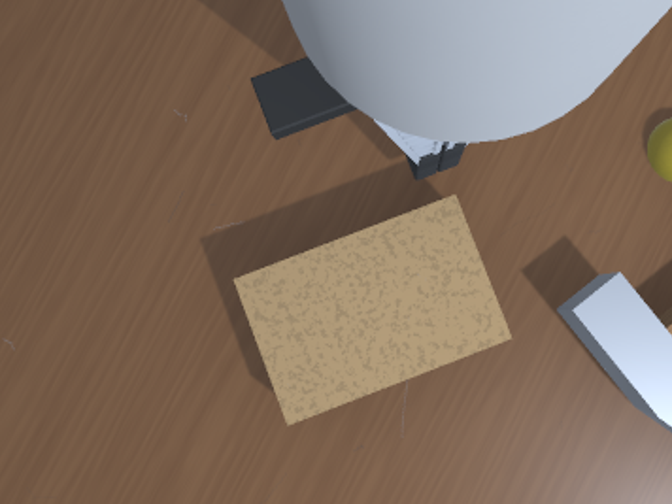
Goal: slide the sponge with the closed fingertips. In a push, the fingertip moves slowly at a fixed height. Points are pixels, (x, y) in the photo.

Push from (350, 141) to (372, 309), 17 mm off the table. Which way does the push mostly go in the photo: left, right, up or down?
down

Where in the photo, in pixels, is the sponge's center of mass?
(374, 308)

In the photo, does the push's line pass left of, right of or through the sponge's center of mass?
Through it

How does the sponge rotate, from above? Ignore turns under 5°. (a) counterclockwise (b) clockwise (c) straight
c
